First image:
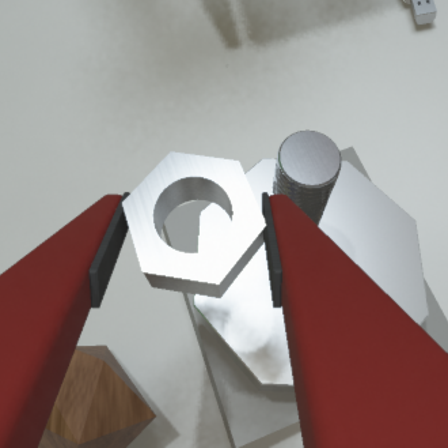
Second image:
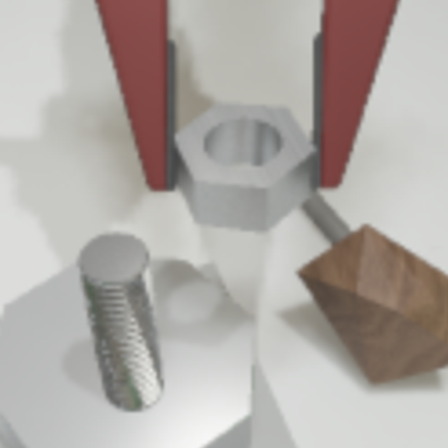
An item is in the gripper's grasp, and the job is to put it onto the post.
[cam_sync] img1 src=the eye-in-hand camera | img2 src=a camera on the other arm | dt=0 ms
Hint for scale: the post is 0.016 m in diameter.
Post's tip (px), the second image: (112, 256)
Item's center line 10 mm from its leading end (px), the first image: (194, 219)
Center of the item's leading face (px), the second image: (241, 188)
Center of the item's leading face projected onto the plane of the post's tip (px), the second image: (241, 192)
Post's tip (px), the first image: (309, 157)
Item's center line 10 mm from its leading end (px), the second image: (242, 155)

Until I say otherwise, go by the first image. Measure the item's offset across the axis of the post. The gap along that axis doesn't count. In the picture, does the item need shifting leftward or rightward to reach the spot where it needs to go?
It needs shifting rightward.
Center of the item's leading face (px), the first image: (197, 234)

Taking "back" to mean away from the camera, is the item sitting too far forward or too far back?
too far forward

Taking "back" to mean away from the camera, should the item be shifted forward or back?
back

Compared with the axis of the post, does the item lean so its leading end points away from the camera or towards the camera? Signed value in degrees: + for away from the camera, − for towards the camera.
+1
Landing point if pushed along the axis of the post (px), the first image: (197, 236)
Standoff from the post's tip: 1 mm
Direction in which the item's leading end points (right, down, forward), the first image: [0.02, 0.51, 0.86]
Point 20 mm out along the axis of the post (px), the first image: (321, 115)
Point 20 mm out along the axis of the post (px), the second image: (102, 192)
